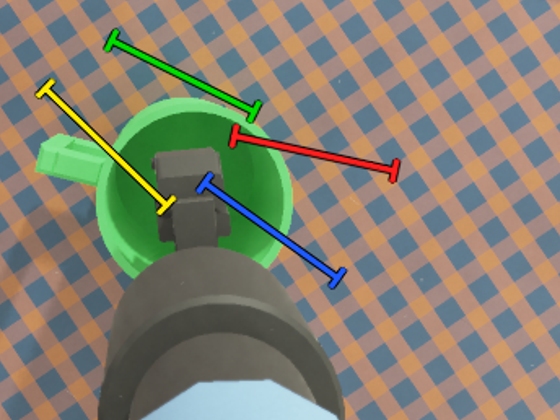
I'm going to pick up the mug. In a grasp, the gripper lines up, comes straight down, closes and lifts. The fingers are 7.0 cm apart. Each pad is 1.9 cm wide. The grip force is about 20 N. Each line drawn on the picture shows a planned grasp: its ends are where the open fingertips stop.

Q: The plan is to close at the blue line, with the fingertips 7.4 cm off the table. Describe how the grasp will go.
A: It's held firmly, and lifts cleanly.
